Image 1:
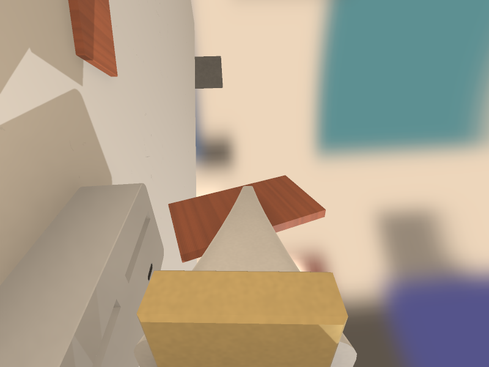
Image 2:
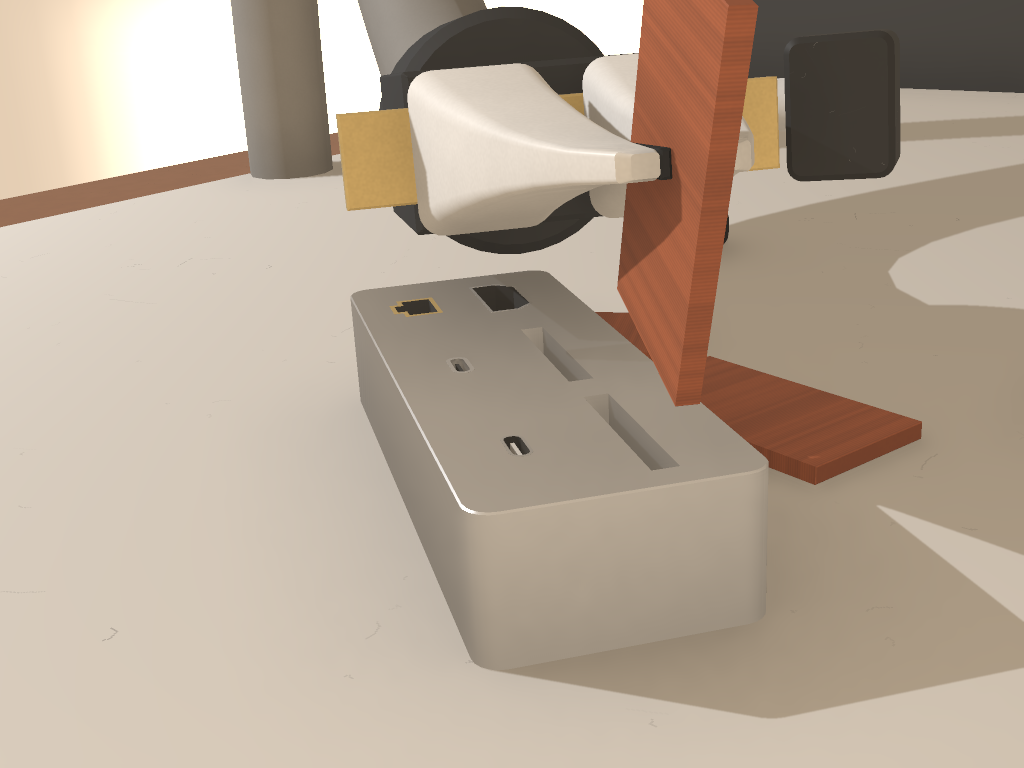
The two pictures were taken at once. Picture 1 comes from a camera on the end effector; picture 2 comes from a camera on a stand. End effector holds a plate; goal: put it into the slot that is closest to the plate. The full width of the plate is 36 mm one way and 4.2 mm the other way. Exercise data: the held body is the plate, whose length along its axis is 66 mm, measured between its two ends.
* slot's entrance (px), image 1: (139, 242)
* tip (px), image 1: (174, 229)
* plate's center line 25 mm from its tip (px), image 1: (228, 214)
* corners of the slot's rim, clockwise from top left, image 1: (148, 210), (150, 218), (128, 283), (124, 275)
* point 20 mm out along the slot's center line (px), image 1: (185, 239)
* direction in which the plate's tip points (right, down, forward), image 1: [-0.93, 0.23, -0.31]
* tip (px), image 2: (655, 343)
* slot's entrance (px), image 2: (628, 428)
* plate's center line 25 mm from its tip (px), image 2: (670, 216)
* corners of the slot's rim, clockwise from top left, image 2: (583, 397), (608, 393), (680, 466), (651, 470)
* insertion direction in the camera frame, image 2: [0.05, 0.94, 0.34]
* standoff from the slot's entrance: 15.6 mm
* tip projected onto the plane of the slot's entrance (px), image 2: (656, 427)
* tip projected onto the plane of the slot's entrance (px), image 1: (137, 232)
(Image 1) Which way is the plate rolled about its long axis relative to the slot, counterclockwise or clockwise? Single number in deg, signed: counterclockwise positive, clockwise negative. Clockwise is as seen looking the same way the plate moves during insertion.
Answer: -3.5
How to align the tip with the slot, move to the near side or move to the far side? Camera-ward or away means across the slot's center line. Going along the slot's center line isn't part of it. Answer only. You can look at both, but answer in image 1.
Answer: far side
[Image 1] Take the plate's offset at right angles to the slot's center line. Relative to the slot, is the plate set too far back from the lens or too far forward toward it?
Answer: Too far forward toward the lens, 2.7 mm.
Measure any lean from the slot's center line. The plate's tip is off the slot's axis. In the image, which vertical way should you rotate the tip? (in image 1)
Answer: Up
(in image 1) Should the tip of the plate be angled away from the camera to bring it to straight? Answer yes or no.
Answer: yes
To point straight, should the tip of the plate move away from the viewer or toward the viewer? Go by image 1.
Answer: away
